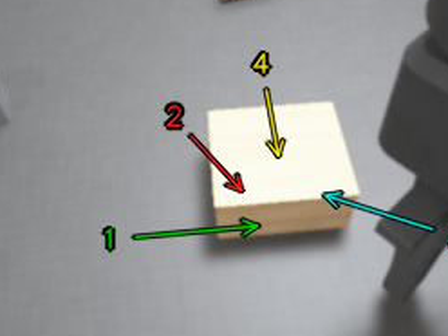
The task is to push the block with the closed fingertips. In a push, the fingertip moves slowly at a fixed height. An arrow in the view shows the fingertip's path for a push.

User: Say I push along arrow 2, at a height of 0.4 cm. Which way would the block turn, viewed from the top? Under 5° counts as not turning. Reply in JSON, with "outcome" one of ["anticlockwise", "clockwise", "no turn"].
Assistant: {"outcome": "anticlockwise"}
